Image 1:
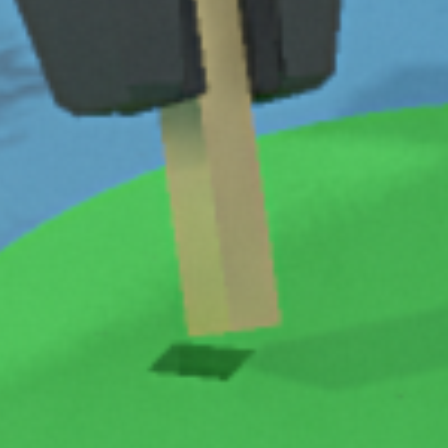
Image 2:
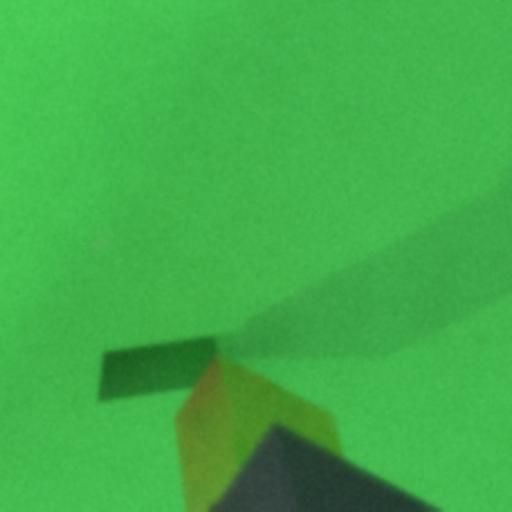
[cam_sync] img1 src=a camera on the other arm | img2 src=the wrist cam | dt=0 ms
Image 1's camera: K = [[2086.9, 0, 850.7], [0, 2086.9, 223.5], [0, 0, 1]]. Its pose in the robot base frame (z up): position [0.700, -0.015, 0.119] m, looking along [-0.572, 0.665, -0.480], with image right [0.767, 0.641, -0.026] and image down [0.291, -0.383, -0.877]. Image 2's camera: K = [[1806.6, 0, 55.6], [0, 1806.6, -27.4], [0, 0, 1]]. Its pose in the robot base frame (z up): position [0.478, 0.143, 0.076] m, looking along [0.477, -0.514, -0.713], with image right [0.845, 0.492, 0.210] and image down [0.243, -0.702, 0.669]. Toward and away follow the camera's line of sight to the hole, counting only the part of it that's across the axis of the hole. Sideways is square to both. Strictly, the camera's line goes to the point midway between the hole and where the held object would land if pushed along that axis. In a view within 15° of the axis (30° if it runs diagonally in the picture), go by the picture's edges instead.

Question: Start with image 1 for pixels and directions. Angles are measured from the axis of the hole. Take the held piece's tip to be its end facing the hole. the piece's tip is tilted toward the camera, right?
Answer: yes
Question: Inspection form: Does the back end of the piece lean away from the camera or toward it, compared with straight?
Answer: The back end leans 28.8° away from the camera.
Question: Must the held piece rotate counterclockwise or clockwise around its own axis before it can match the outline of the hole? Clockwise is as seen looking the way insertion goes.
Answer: counterclockwise
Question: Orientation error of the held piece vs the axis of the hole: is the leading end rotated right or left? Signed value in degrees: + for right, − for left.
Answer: -3.5
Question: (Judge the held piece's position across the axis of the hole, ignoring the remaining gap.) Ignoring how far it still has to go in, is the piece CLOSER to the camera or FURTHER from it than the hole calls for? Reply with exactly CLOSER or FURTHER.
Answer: CLOSER
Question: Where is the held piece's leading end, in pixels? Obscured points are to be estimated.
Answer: (234, 330)
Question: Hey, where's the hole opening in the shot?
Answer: (200, 361)
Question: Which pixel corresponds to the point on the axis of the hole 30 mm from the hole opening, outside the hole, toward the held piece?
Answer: (140, 73)
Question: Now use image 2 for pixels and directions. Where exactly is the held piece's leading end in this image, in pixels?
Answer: (253, 415)
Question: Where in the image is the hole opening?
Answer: (166, 367)
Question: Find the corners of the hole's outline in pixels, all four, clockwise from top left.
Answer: (102, 351), (237, 331), (227, 382), (96, 402)
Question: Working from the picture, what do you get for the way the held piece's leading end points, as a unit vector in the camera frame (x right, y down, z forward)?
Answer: [0.00, -0.29, 0.96]
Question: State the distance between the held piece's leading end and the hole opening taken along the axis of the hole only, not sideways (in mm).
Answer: 4 mm
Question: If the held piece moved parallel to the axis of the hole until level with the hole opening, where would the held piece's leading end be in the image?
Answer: (234, 360)
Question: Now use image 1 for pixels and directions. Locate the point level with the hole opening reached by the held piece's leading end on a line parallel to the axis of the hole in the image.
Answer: (241, 367)
